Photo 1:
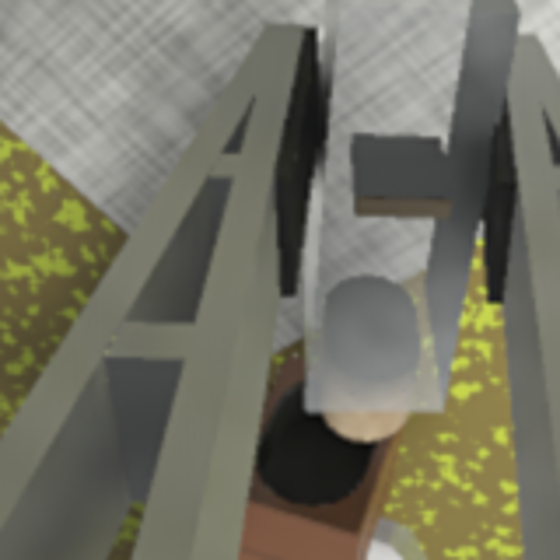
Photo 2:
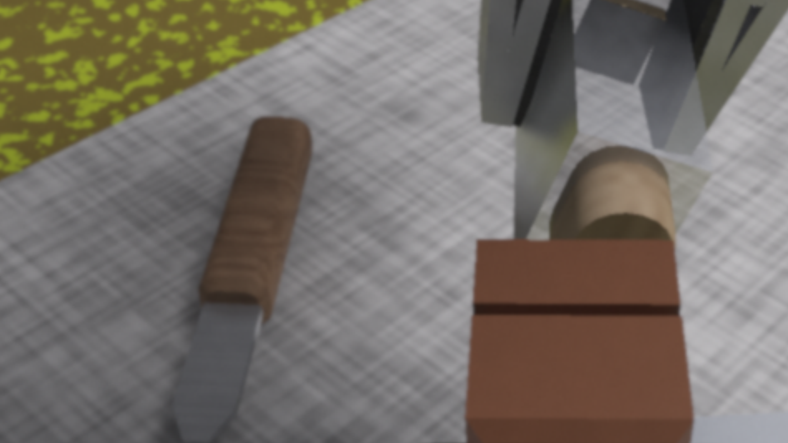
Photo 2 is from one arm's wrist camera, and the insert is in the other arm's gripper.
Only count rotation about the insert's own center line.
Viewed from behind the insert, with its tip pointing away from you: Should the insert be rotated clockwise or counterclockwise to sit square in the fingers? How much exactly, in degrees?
clockwise, 6 degrees

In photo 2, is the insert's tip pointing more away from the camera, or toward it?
toward

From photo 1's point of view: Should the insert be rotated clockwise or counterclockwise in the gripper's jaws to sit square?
clockwise

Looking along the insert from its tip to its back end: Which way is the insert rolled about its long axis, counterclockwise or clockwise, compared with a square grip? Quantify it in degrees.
clockwise, 6 degrees
